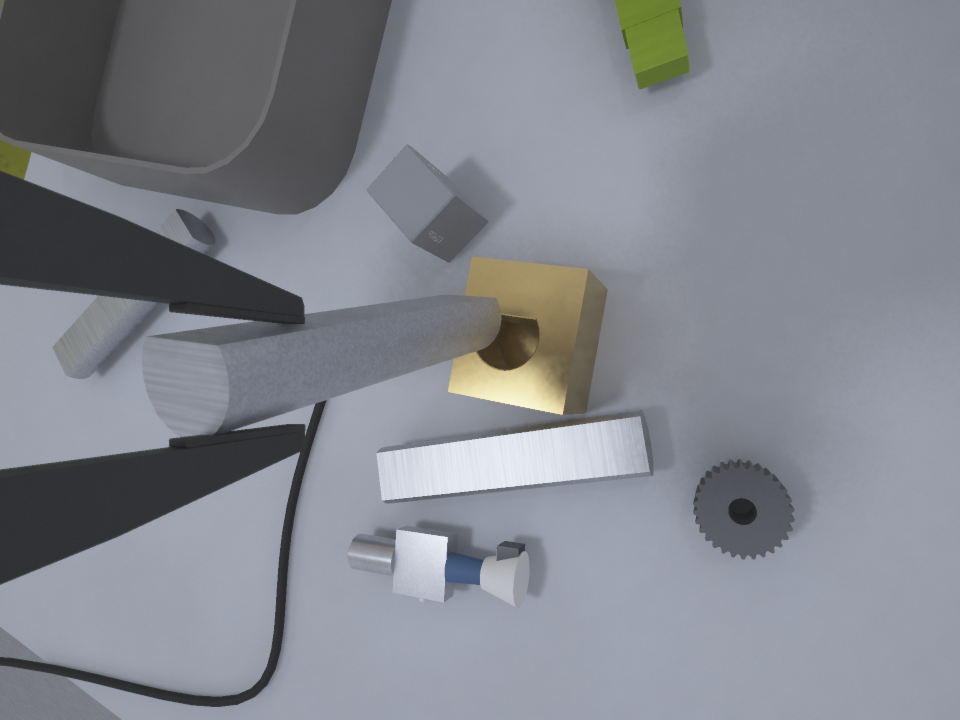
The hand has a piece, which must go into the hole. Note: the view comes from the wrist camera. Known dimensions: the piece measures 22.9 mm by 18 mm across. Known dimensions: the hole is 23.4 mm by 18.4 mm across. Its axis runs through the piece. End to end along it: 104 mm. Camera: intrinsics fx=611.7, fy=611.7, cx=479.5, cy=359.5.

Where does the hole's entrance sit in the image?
(505, 335)
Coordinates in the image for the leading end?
(469, 316)
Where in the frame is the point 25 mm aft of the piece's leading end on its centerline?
(427, 325)
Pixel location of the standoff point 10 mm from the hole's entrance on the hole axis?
(495, 331)
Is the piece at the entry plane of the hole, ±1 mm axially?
no
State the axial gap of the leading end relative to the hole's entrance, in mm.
13.8
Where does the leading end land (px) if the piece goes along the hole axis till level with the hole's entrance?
(484, 321)
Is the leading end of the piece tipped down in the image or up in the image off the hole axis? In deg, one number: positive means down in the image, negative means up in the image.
-15.1
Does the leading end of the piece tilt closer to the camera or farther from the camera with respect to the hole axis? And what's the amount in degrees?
2.1 degrees closer
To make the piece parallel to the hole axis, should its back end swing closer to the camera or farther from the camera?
closer
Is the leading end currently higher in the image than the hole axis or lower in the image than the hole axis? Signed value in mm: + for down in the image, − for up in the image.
-2.0
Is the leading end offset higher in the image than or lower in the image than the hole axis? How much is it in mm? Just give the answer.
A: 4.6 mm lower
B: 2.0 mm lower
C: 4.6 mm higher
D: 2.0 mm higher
D
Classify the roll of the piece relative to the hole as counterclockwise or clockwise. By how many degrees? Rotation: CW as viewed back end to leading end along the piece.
3.9 degrees counterclockwise
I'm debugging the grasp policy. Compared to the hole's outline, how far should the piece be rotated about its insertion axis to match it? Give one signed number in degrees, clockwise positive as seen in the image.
3.9°
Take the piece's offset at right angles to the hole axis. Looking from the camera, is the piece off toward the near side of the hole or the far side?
Far side
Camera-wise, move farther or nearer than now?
Nearer
